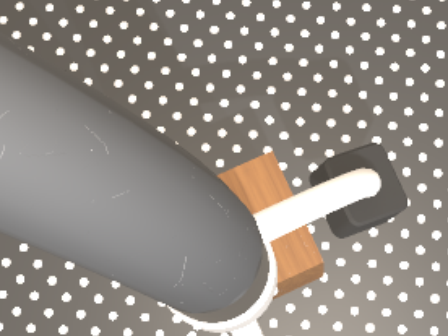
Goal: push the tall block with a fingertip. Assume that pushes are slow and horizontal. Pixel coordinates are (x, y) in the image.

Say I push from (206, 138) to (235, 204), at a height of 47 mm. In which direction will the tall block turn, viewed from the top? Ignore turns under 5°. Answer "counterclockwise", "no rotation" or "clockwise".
counterclockwise

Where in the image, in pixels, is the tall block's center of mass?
(271, 229)
